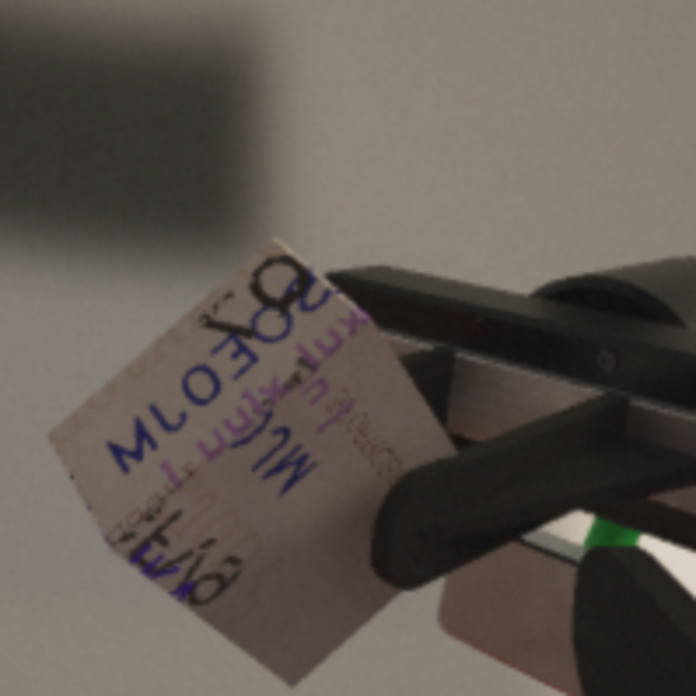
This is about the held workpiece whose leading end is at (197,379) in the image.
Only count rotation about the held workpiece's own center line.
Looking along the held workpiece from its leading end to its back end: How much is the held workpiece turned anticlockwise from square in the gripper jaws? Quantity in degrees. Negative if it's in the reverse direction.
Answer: -22
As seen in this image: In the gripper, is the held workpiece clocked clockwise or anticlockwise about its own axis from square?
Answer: Clockwise
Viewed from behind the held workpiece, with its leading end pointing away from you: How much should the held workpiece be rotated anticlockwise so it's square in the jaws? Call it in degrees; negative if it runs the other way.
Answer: -22
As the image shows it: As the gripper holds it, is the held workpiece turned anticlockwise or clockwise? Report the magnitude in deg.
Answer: Clockwise, 22°
